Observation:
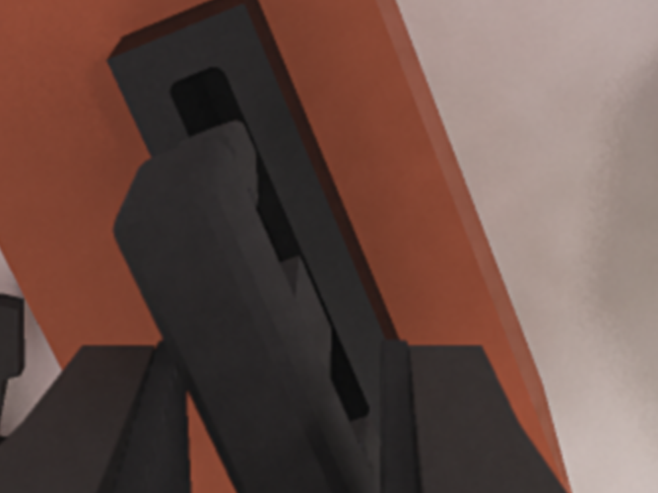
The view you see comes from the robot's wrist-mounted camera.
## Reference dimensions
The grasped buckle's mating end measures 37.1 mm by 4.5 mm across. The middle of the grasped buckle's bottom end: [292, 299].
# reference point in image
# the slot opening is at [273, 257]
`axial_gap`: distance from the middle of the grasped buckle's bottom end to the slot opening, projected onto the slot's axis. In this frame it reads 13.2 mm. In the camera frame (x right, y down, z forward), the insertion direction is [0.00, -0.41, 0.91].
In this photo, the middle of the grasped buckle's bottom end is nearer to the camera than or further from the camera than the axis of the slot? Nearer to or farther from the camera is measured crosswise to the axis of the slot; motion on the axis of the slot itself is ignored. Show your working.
Leading end at [292, 299], slot at [273, 257]
Gap along the axis ≈ 13.2 mm
Pushed straight in, it lands at [296, 254]
Its miss has a component of 6.2 px nearer to the camera
Scale that way ≈ 9.9 px/mm
Offset = 6.2 / 9.9 = 0.6 mm
Answer: Nearer
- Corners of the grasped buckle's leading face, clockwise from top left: [192, 137], [240, 118], [384, 449], [338, 465]
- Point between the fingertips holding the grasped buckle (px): [285, 445]
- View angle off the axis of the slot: 18°
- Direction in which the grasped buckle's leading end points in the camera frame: [-0.01, -0.41, 0.91]
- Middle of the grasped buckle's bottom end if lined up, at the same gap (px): [267, 303]
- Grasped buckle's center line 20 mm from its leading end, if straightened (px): [283, 384]
